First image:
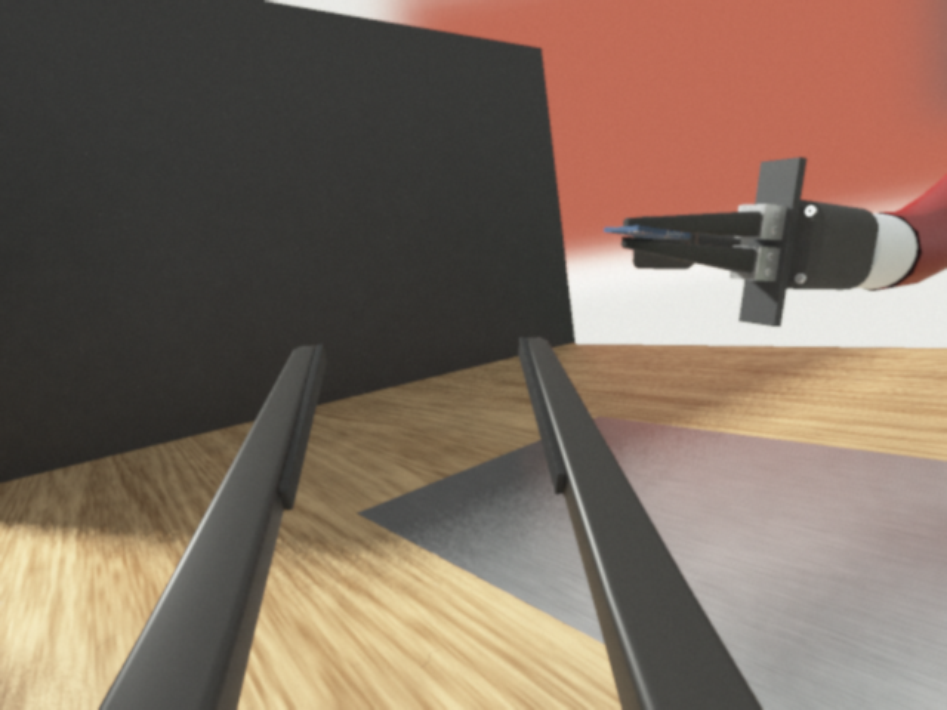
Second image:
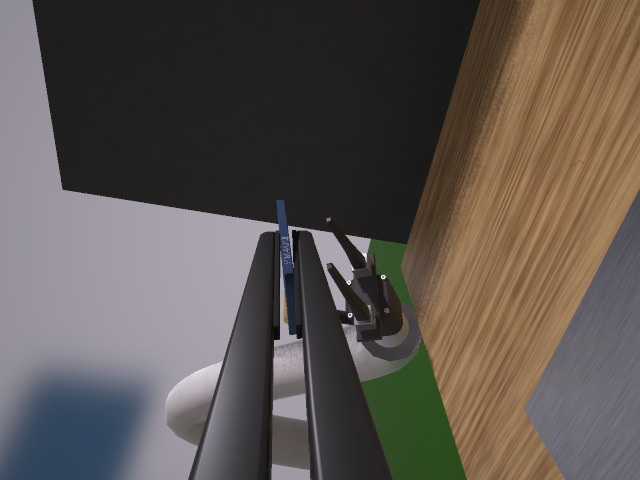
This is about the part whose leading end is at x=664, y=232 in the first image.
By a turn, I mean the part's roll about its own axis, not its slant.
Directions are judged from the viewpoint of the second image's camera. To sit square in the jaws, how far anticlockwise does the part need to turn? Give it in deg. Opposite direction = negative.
-4
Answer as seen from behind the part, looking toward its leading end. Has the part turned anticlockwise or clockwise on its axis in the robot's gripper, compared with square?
Anticlockwise
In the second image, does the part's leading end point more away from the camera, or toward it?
Away
